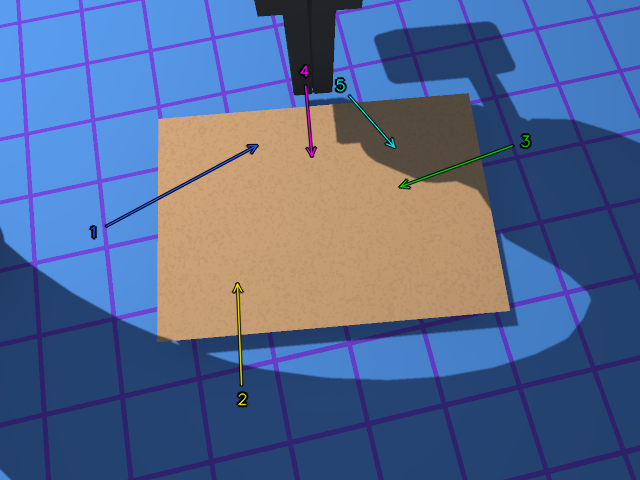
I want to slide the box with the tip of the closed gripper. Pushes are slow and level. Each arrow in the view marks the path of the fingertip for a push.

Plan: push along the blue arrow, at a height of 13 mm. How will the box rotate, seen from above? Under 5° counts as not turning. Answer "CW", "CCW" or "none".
CW
